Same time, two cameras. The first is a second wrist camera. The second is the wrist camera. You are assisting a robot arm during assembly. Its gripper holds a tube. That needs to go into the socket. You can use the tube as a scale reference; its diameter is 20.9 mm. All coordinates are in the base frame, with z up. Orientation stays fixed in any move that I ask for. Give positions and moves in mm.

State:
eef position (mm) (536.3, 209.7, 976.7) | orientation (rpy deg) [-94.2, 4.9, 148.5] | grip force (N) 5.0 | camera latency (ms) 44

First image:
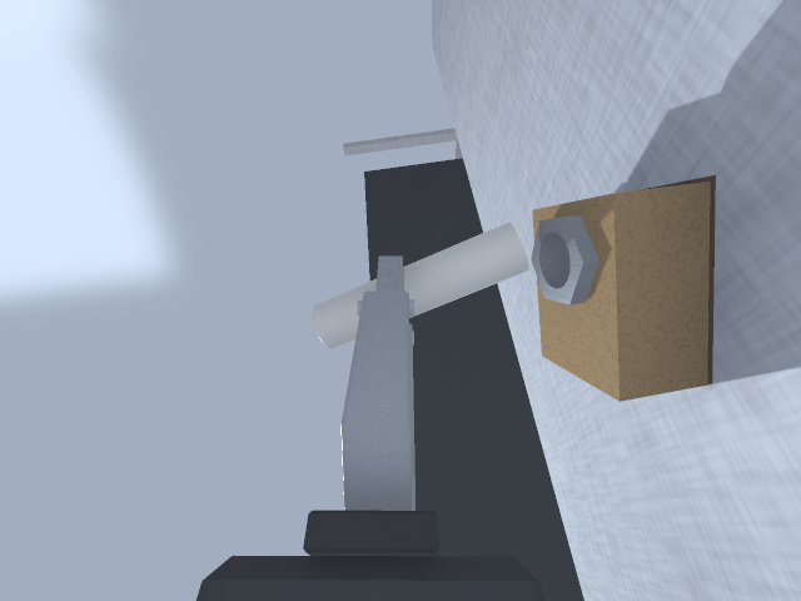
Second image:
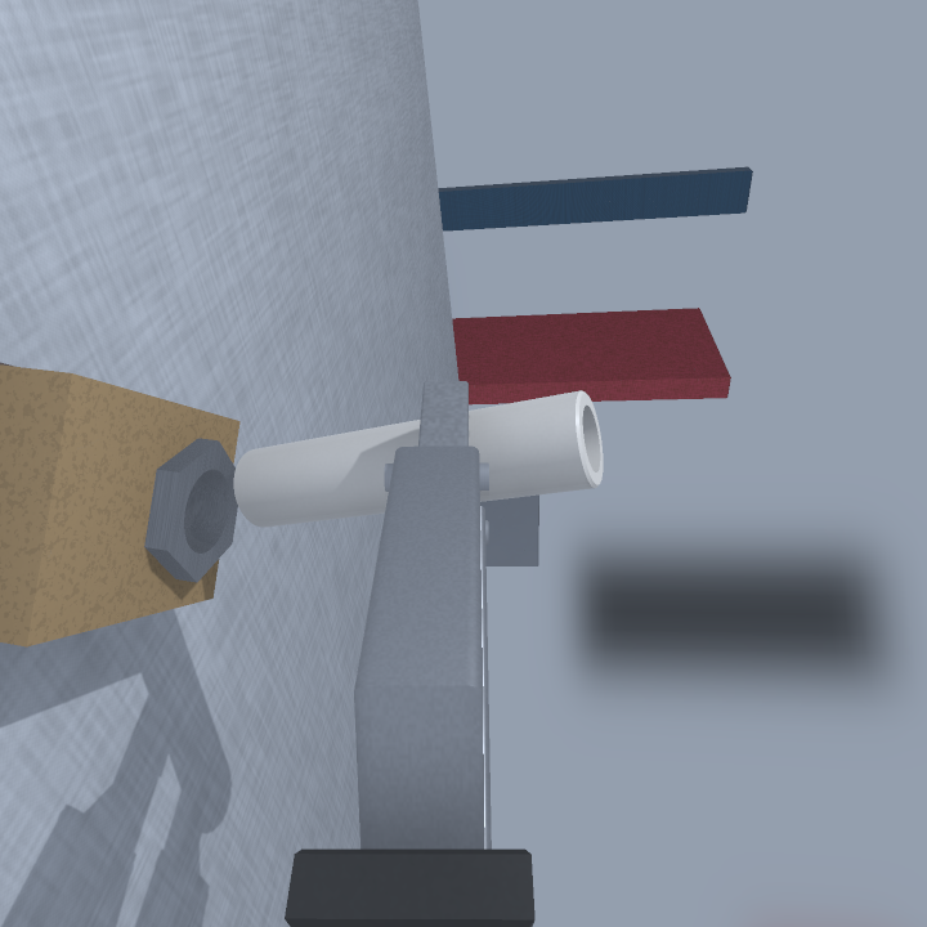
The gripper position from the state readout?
(536.3, 209.7, 976.7)

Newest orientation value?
[-94.2, 4.9, 148.5]
